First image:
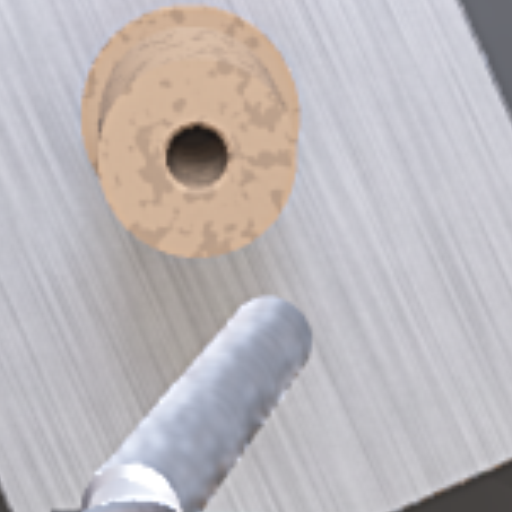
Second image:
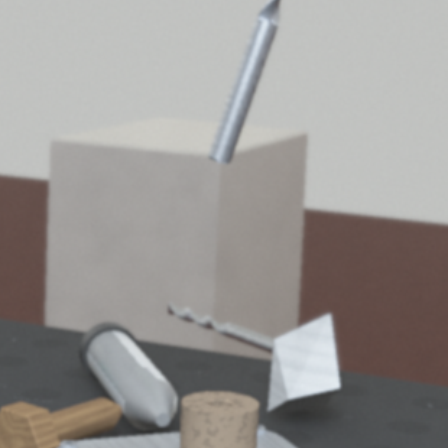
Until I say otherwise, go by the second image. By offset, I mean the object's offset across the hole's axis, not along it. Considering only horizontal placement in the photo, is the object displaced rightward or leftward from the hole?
It's displaced leftward.

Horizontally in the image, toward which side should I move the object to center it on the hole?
The right.

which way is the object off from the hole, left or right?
left

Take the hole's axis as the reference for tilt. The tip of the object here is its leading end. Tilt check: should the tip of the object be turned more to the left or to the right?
right
